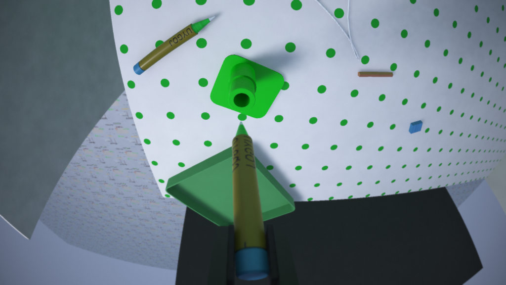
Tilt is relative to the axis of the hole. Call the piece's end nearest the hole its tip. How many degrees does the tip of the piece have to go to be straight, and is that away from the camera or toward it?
3°, toward the camera
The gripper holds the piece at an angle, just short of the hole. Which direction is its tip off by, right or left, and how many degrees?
Left, 3 degrees
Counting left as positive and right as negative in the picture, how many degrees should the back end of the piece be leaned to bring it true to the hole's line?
3°
